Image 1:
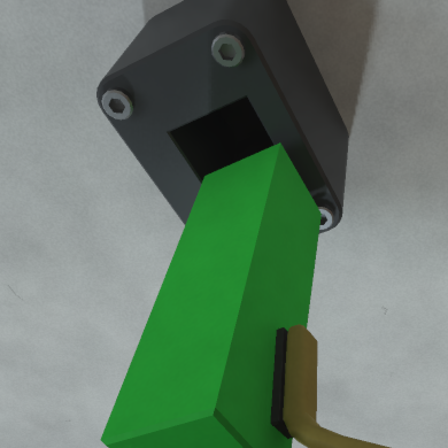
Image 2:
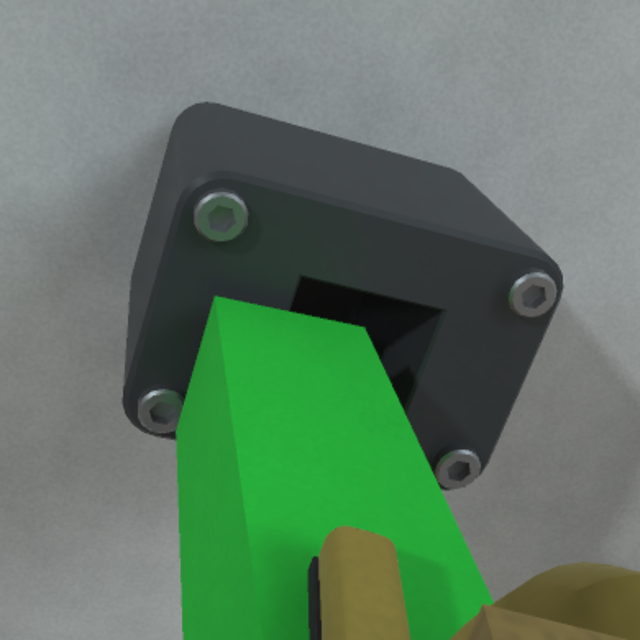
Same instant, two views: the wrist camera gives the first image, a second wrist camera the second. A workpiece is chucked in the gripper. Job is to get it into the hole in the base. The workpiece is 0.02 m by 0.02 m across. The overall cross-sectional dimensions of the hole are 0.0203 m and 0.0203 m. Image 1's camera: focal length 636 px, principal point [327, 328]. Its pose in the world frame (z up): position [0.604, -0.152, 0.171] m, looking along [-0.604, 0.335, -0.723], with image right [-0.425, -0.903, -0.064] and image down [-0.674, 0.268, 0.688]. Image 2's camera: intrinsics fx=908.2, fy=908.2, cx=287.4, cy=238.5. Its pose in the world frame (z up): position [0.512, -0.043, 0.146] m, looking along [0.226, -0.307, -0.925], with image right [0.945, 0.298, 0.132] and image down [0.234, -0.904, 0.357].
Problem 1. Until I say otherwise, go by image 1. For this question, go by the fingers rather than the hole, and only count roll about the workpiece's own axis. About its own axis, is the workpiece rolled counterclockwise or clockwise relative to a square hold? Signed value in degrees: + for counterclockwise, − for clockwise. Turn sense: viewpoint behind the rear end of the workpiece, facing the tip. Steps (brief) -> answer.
Across its tip, its midline runs from [231, 207] to [299, 179]
Square in the fingers, that would run from [231, 207] to [299, 179]
So it's rolled about 0°
=> 0
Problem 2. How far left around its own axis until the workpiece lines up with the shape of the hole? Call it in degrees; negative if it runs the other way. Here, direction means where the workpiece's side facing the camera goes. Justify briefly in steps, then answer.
Across its tip, its midline runs from [231, 207] to [299, 179]
Matched to the hole, that would run from [230, 206] to [299, 179]
So it's rolled about 1° left
=> -1
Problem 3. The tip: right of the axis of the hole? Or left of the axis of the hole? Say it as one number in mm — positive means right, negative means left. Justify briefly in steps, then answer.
Tip at [264, 193], hole at [230, 154]
Gap along the axis ≈ 2.7 mm
Pushed straight in, it lands at [266, 187]
Its miss has a component of 43.4 px right
Scale that way ≈ 4.36 px/mm
Offset = 43.4 / 4.36 = 10.0 mm
=> 10.0
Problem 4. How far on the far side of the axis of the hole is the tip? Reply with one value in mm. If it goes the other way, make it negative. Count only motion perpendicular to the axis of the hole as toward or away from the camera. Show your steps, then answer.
Image 1: tip at [264, 193], hole at [230, 154]
Image 2: tip at [268, 377], hole at [349, 362]
Let g be the gap along the axis, d the offset away from image 1's camera, and s the offset to the right in image 1
s ≈ 10.0 mm
In image 1 it looks 5.4 mm out along the axis: 0.51 g + 0.86 d - 0.05 s = 5.4
In image 2 it looks -2.1 mm out along the axis: 0.51 g - 0.85 d + 0.11 s = -2.1
Solving: g = 2.6 mm, d = 5.3 mm
=> 5.3
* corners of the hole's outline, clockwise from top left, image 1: [168, 132], [246, 97], [290, 175], [216, 204]
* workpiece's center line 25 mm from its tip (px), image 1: [248, 258]
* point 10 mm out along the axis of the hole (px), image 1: [222, 176]
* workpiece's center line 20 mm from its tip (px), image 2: [289, 466]
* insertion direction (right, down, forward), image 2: [-0.13, -0.36, 0.92]
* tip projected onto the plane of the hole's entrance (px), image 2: [266, 366]
